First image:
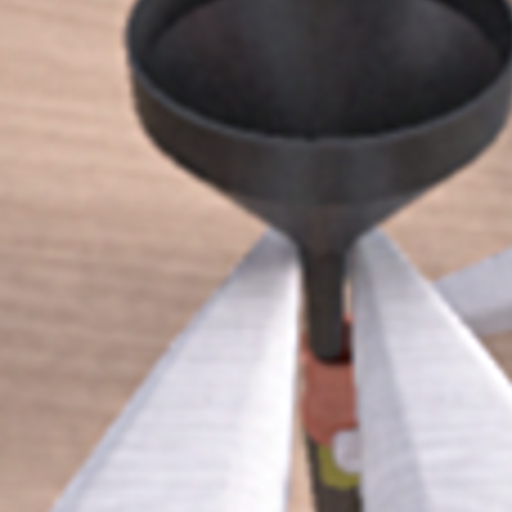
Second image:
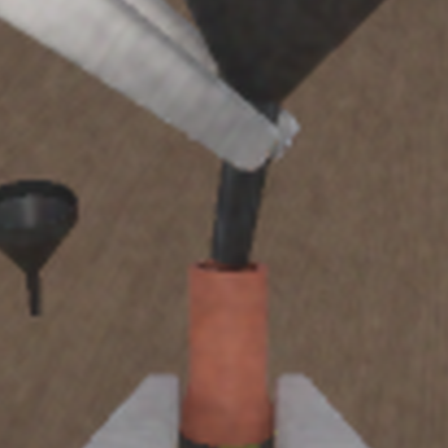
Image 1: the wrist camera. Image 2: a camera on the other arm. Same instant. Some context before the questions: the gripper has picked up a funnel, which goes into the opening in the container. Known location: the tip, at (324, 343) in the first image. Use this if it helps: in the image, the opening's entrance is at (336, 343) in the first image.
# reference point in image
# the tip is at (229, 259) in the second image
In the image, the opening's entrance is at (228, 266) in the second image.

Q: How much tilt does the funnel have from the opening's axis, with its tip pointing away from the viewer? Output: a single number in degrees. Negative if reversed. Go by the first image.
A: -9
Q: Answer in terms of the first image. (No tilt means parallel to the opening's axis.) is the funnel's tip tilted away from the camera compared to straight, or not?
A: no
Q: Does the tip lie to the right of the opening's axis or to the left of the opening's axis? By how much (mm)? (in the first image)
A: 2.2 mm left
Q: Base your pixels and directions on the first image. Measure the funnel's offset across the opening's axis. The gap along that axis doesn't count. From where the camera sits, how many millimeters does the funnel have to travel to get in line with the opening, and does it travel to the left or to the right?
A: 2.2 mm, to the right
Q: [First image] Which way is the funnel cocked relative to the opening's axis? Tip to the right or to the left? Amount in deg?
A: 3° left
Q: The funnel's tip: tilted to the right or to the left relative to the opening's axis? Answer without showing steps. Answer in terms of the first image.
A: Left
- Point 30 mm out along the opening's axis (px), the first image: (331, 250)
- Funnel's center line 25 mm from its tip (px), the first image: (324, 248)
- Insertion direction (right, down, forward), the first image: [0.03, 0.57, 0.82]
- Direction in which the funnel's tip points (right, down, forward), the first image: [-0.01, 0.70, 0.72]
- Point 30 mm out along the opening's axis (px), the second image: (230, 85)
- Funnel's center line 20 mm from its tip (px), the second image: (248, 144)
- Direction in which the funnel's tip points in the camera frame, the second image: [-0.16, 0.93, 0.33]
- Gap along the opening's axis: 0.7 mm
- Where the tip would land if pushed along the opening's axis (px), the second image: (229, 263)
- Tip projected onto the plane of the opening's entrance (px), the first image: (324, 345)
